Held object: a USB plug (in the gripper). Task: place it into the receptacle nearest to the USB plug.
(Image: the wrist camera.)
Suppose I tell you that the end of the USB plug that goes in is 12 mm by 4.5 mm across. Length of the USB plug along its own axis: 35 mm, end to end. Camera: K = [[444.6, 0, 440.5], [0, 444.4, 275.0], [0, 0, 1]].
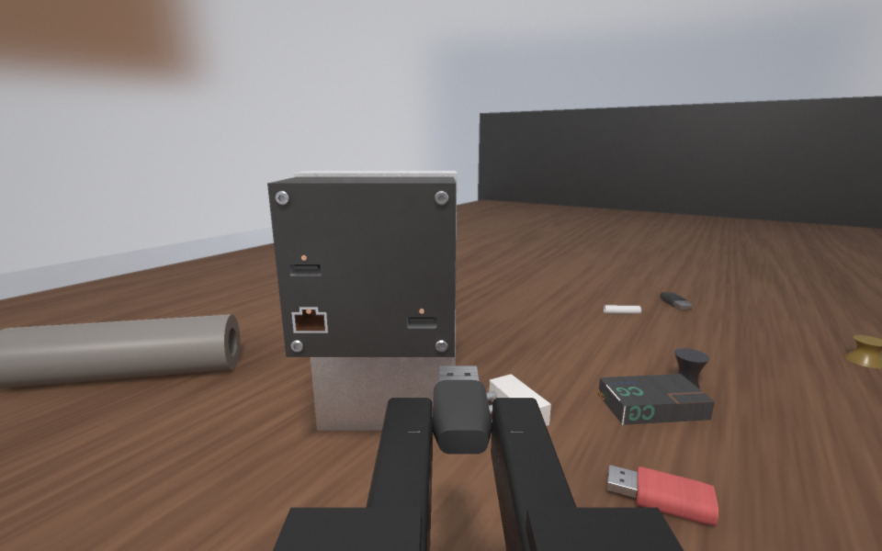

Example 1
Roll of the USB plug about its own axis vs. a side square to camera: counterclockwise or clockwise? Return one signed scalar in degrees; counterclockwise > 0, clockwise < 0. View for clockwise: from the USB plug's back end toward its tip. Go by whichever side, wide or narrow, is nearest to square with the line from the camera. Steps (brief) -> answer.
Across its tip, its midline runs from (439, 371) to (476, 371)
Square to the camera, that would run from (439, 373) to (476, 370)
So it's rolled about 4° clockwise
Answer: -4
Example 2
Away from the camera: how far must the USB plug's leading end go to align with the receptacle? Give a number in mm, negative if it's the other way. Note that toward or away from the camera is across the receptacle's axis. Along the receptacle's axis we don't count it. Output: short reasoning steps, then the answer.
Tip at (458, 371), receptacle at (421, 322)
Gap along the axis ≈ 43.6 mm
Pushed straight in, it lands at (454, 320)
Its miss has a component of 3.0 px toward the camera
Scale that way ≈ 2.25 px/mm
Offset = 3.0 / 2.25 = 1.3 mm
Answer: 1.3
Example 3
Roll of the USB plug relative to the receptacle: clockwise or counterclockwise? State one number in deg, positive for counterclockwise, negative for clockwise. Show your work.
Across its tip, its midline runs from (439, 371) to (476, 371)
Matched to the receptacle, that would run from (439, 371) to (476, 371)
So it's rolled about 0°
Answer: 0
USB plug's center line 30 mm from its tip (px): (462, 429)
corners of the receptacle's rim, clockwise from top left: (406, 317), (436, 317), (436, 328), (407, 328)
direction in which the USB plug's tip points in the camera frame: [0.00, -0.28, 0.96]
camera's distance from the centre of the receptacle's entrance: 18.5 cm
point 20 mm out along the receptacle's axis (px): (419, 343)
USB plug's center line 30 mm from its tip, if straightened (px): (462, 429)
